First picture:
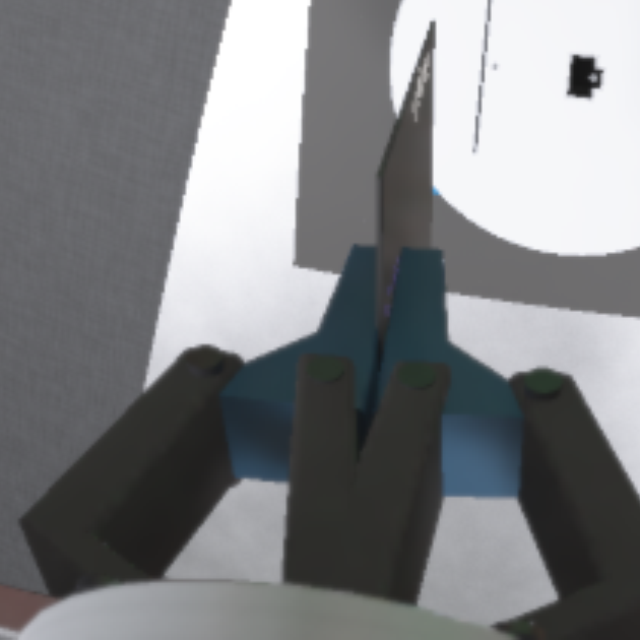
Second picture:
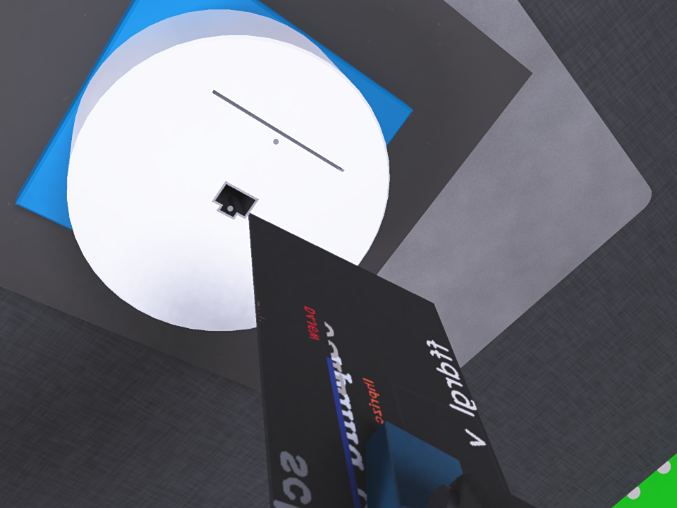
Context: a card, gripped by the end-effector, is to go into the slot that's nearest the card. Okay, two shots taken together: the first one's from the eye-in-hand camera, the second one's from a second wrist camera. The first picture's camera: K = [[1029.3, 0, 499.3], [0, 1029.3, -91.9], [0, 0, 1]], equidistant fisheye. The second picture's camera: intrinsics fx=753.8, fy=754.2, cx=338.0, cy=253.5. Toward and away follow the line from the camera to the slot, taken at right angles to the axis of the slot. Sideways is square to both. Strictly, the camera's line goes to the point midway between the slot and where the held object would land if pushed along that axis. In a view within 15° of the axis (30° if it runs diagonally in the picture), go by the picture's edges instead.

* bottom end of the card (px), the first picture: (431, 146)
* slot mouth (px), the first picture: (483, 64)
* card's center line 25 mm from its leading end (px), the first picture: (420, 191)
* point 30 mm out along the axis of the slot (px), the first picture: (466, 87)
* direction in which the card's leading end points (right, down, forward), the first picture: [0.01, -0.12, 0.99]
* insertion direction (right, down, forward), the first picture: [0.13, -0.04, 0.99]
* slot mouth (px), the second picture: (281, 133)
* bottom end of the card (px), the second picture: (346, 261)
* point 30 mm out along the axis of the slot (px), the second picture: (300, 167)
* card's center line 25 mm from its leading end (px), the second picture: (363, 326)
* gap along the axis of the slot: 86 mm
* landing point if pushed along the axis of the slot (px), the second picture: (278, 137)
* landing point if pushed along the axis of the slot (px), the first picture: (489, 65)
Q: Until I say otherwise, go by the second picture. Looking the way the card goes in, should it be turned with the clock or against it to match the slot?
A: With it
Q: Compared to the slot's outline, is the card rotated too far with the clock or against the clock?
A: against
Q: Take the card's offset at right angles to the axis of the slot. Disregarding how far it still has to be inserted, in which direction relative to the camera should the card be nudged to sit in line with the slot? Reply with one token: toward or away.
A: toward
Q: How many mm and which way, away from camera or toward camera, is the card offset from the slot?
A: 1 mm away from the camera.
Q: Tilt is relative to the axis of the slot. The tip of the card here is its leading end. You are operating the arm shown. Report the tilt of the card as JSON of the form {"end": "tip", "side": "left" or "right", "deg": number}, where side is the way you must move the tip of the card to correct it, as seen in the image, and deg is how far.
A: {"end": "tip", "side": "left", "deg": 7.8}
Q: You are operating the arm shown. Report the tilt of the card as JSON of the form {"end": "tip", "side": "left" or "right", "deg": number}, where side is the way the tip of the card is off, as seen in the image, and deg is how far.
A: {"end": "tip", "side": "right", "deg": 7.8}
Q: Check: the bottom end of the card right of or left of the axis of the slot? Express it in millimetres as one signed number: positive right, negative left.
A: -2
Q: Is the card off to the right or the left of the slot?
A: It's off to the left.
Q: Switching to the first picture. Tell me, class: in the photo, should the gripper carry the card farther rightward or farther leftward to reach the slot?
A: It should carry it farther leftward.
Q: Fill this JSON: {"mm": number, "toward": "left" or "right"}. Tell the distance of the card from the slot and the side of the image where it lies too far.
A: {"mm": 2, "toward": "right"}
